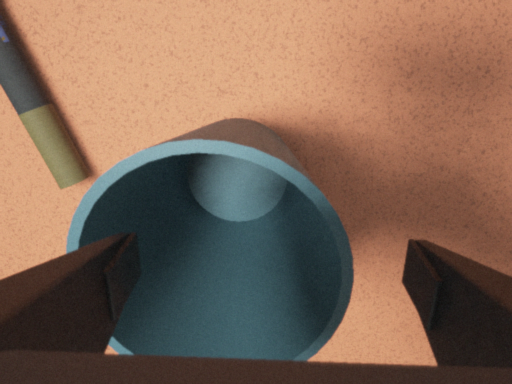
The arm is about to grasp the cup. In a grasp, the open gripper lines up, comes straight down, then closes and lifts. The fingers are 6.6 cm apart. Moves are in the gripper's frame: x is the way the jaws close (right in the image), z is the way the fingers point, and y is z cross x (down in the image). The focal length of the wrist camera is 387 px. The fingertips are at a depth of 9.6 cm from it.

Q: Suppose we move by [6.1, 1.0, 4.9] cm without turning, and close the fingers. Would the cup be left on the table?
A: Yes.
